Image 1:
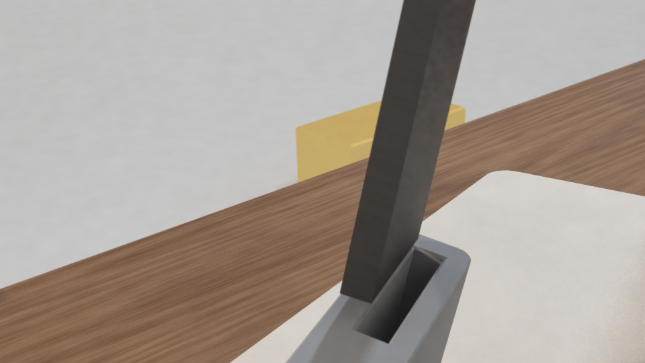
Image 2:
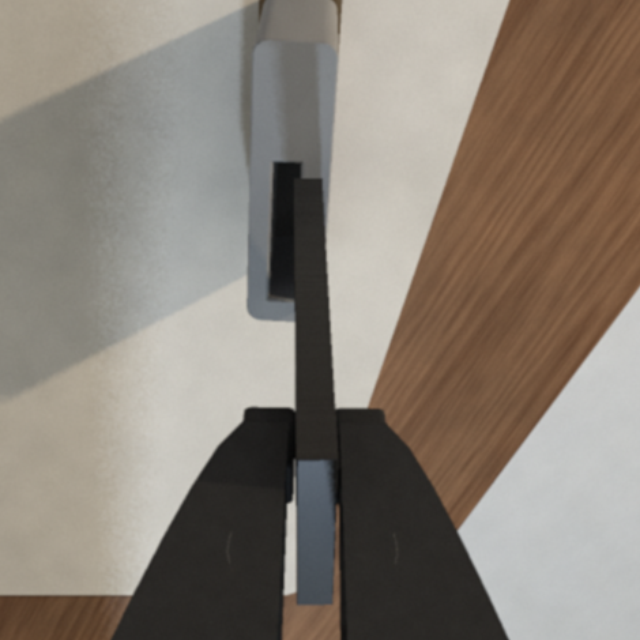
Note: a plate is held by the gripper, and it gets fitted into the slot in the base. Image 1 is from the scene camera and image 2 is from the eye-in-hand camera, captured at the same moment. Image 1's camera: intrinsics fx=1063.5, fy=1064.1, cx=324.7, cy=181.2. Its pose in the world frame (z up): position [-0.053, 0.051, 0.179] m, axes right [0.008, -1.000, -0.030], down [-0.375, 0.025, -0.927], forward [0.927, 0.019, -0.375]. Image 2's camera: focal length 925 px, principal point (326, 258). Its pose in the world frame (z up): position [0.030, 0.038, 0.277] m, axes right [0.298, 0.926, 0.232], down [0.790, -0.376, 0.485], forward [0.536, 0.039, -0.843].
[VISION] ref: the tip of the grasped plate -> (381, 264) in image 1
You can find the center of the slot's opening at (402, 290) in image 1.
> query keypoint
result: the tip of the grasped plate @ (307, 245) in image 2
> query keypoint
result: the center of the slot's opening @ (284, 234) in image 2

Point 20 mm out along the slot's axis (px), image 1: (424, 210)
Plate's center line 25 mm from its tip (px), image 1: (406, 156)
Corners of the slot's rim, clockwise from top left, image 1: (415, 247), (444, 257), (388, 341), (355, 328)
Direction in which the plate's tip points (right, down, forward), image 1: [-0.19, 0.92, 0.35]
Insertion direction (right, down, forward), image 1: [-0.19, 0.87, 0.45]
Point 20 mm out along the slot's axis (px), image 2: (280, 273)
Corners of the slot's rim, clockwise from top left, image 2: (272, 162), (301, 163), (294, 300), (268, 299)
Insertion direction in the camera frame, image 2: [0.00, -0.49, 0.87]
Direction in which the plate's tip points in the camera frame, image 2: [-0.03, -0.58, 0.82]
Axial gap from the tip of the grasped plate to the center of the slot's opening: 3.7 mm
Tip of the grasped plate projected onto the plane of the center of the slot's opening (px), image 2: (307, 238)
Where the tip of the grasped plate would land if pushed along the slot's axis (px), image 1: (378, 279)

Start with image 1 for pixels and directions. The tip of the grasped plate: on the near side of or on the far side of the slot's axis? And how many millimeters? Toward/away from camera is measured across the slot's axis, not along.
2.0 mm to the far side

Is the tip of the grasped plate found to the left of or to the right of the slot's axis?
Left

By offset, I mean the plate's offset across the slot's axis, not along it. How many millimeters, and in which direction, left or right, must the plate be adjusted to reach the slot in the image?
5.8 mm, right

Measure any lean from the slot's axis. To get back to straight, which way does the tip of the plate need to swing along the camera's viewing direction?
Away from the camera

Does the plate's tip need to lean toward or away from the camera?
It needs to lean away from the camera.

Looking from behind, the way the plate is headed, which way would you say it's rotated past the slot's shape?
Counterclockwise.

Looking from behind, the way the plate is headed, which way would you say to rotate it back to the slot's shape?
Clockwise.
